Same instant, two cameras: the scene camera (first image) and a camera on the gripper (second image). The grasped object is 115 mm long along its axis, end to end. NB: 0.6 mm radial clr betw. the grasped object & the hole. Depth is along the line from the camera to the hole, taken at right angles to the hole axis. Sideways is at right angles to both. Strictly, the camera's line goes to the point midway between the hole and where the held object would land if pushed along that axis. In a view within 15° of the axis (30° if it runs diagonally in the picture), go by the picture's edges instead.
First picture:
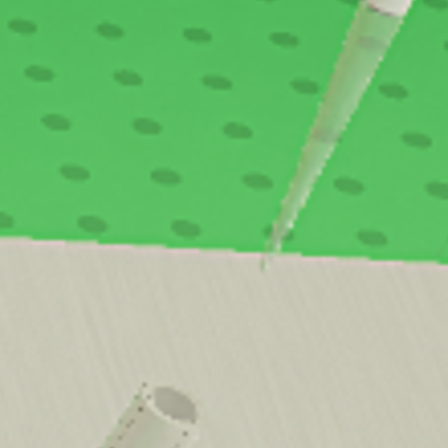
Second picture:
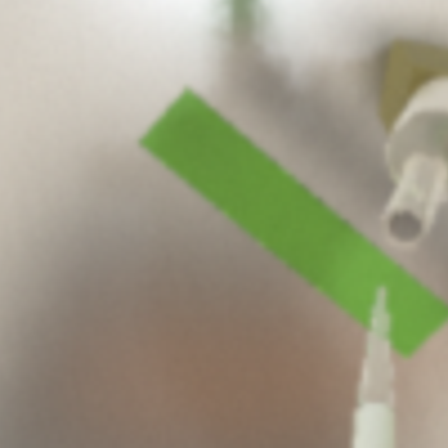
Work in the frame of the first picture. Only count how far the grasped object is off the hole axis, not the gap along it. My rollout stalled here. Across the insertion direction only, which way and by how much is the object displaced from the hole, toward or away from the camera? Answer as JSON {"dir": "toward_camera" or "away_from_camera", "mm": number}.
{"dir": "away_from_camera", "mm": 6}
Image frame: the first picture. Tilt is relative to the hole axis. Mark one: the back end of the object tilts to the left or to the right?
left
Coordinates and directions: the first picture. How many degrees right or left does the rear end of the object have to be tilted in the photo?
9° right.
